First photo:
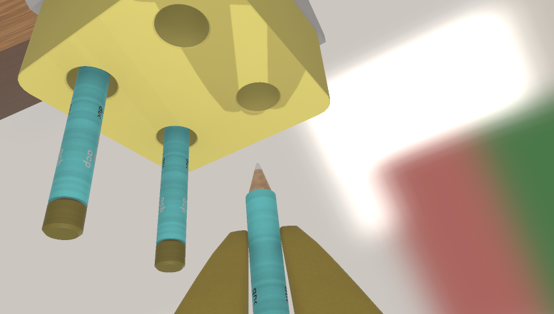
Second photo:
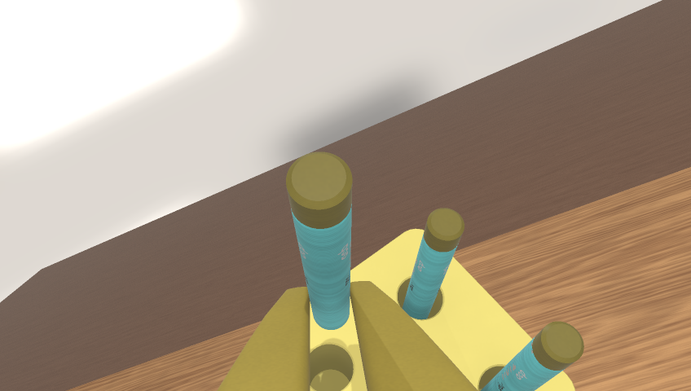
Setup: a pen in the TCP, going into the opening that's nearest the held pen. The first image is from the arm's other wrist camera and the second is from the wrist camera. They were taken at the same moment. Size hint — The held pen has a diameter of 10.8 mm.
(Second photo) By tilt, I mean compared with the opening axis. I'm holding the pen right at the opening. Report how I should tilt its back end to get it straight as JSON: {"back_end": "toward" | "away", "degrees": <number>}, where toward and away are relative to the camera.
{"back_end": "away", "degrees": 4}
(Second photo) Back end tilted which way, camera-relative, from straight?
Toward the camera.
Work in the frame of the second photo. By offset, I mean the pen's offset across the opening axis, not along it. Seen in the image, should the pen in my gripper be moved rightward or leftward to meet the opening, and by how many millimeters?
Leftward, 2 mm
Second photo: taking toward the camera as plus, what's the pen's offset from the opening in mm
-7 mm
